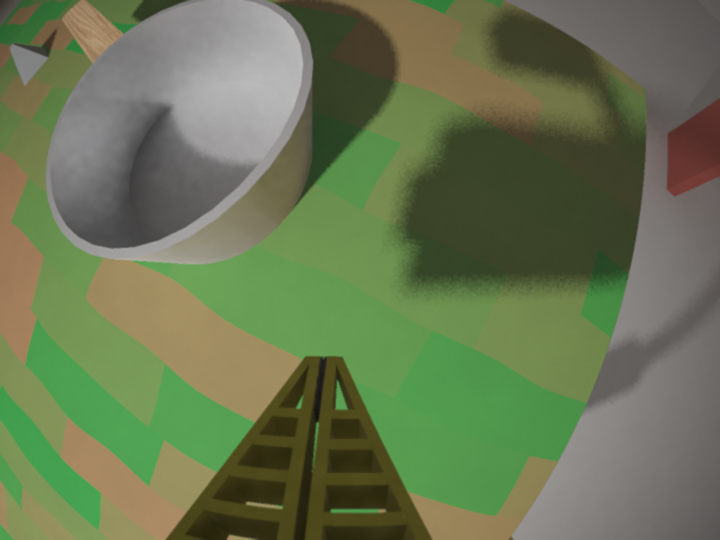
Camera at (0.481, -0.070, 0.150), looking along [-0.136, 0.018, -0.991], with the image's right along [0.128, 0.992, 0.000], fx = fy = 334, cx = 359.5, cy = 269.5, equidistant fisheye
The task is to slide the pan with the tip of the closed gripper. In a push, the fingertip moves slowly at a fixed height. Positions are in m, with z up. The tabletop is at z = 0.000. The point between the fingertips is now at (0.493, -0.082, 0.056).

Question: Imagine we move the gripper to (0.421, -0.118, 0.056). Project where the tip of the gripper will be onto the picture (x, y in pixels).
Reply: (199, 154)

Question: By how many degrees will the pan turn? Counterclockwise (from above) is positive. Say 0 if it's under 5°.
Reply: 0

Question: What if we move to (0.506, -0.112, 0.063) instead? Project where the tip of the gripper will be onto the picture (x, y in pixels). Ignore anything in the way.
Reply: (225, 417)

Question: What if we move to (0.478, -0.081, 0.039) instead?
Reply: (326, 311)
